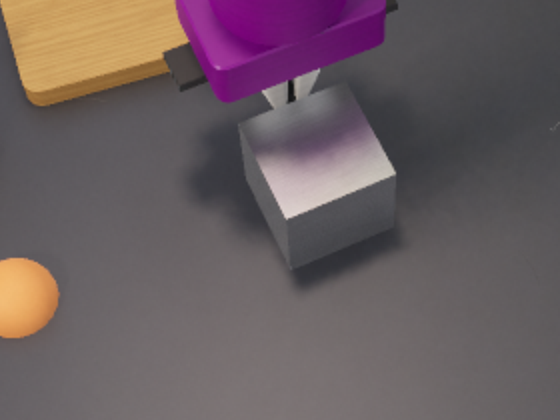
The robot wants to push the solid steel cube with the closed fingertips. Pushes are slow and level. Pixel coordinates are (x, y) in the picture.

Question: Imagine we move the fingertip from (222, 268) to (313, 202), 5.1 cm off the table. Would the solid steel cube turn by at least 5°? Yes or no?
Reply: Yes
